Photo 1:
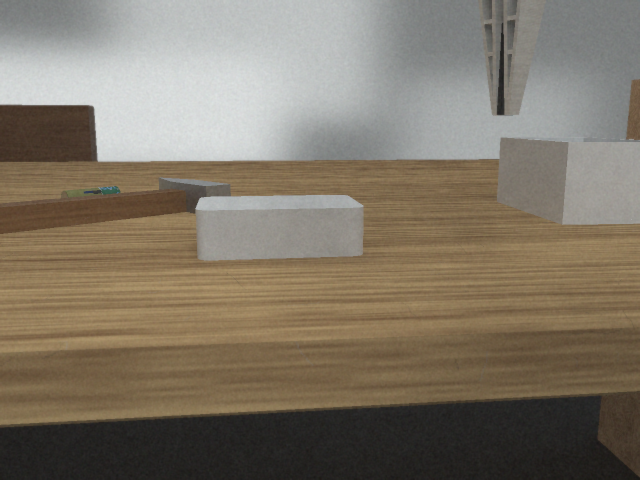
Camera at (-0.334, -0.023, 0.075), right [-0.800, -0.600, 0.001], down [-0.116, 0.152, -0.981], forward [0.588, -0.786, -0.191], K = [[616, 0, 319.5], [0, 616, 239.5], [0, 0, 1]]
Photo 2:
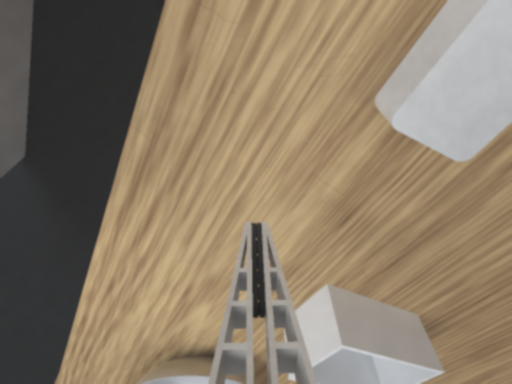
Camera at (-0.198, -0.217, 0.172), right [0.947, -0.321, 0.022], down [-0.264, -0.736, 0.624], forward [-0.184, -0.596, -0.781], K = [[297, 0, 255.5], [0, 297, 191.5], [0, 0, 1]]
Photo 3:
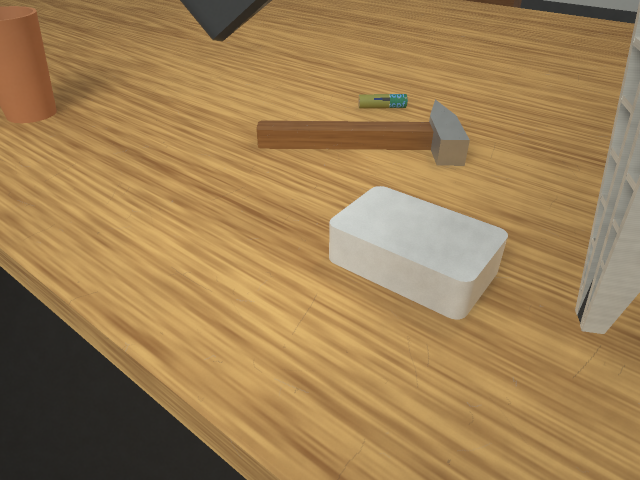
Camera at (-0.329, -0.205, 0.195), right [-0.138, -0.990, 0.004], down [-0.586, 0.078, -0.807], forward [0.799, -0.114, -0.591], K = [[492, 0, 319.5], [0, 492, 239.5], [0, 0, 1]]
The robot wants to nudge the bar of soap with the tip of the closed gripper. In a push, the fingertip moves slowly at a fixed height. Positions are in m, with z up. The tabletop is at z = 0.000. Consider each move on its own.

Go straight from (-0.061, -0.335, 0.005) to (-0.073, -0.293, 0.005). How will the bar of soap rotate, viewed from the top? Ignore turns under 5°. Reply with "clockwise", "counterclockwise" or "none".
counterclockwise

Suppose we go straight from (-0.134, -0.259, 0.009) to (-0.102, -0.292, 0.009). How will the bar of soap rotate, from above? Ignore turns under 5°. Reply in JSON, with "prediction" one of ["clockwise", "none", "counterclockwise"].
{"prediction": "none"}
